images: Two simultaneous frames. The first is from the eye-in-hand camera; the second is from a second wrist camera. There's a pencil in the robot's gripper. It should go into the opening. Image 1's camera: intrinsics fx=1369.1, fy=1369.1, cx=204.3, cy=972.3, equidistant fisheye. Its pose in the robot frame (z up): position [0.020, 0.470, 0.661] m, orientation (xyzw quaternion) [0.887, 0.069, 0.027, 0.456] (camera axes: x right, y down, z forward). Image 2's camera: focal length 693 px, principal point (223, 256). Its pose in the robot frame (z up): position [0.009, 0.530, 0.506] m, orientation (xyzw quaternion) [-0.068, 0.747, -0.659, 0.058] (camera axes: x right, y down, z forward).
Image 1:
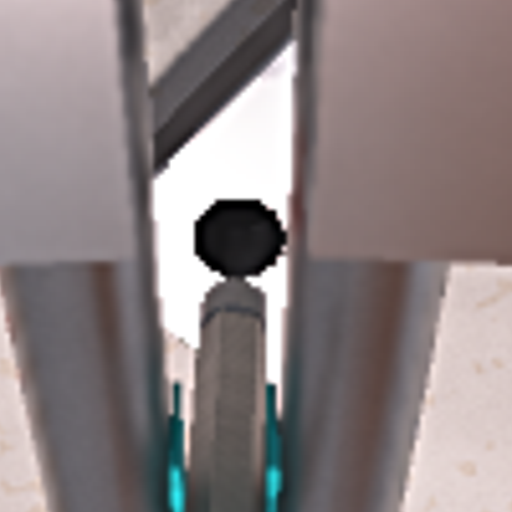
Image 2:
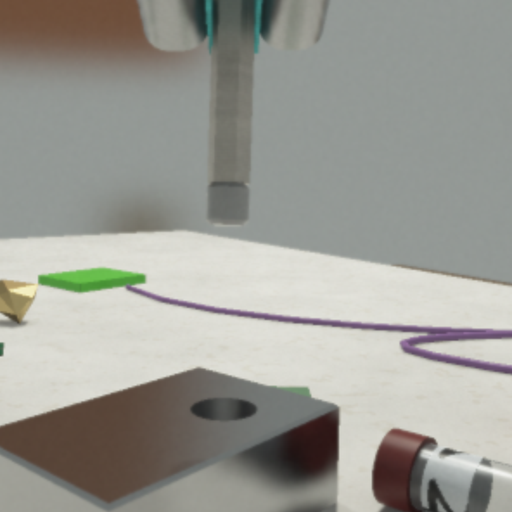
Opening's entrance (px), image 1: (238, 238)
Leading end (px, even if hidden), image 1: (234, 301)
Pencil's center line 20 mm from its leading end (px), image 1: (230, 390)
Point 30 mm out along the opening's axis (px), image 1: (239, 320)
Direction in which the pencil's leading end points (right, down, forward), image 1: [0.04, -0.88, 0.48]
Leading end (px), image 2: (227, 225)
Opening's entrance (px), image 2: (223, 408)
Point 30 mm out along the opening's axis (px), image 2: (224, 279)
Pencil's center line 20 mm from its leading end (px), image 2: (230, 128)
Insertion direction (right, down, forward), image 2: [0.00, 0.99, 0.12]
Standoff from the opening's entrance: 42.9 mm
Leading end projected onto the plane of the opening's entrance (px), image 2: (226, 423)
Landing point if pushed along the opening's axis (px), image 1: (234, 186)
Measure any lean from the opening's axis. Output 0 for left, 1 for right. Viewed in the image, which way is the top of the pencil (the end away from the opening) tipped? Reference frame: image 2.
1
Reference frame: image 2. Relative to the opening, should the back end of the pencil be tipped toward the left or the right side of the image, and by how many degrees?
Toward the left side, 2 degrees
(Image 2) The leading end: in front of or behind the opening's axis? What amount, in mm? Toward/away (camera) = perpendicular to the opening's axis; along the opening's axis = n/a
In front, 9.3 mm
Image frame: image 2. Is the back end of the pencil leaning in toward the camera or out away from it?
away
